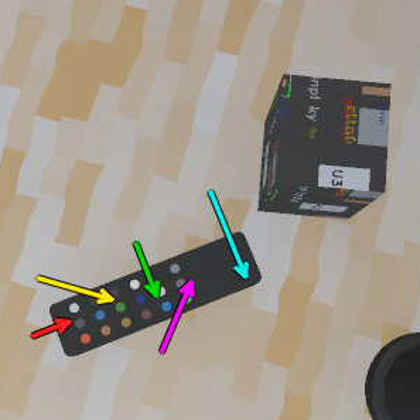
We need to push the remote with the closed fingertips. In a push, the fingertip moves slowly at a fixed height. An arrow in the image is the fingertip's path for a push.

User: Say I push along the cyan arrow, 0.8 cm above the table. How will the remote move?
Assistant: It slides, and turns clockwise by about 20° (seen from above).
